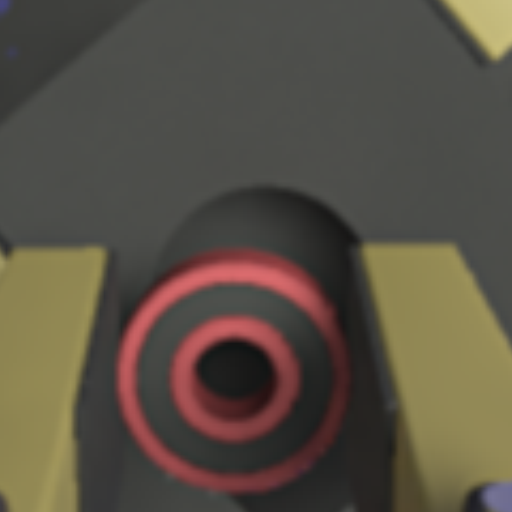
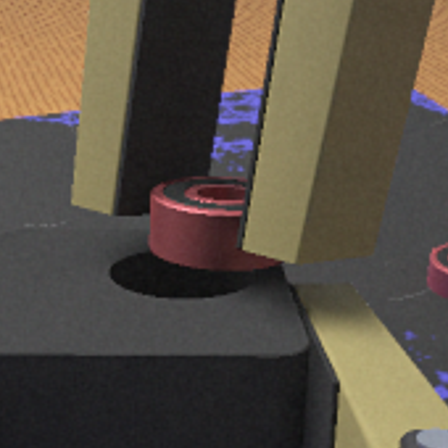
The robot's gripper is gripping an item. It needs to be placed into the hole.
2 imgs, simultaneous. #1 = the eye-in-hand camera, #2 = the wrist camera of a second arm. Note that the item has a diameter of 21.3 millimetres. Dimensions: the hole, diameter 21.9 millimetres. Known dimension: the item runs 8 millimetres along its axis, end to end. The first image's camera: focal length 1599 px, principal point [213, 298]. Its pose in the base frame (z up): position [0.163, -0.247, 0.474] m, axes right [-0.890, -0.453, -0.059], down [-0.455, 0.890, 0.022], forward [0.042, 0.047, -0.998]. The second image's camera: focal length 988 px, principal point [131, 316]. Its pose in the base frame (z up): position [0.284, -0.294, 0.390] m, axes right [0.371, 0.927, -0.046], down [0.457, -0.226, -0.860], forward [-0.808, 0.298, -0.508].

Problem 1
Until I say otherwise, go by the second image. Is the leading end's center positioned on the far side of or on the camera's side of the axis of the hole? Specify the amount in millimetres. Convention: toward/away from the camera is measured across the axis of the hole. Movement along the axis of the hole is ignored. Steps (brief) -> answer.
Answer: Leading end at [220, 247], hole at [182, 272]
Gap along the axis ≈ 3.3 mm
Pushed straight in, it lands at [219, 267]
Its miss has a component of 5.5 px away from the camera
Scale that way ≈ 2.26 px/mm
Offset = 5.5 / 2.26 = 2.4 mm
Final answer: 2.4 mm to the far side
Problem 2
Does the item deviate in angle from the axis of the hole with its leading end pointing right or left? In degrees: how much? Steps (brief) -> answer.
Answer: Leading end at [220, 247]
10 mm back along its center line: [224, 181]
If it were straight, that would be at [222, 181]
The difference has a component of 1.6 px right
At about 6.9 px/mm, that's 1.6 / 6.9 = 0.2 mm
Its back end leans asin(0.2 / 10) = 1° that way, so its leading end points left
Final answer: 1° left
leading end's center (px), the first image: [234, 359]
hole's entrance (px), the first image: [264, 298]
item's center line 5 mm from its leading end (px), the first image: [234, 371]
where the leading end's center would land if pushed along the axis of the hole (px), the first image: [233, 352]
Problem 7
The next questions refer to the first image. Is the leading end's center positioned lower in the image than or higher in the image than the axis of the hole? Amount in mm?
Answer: 5.3 mm lower
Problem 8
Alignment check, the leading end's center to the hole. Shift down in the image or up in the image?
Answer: up
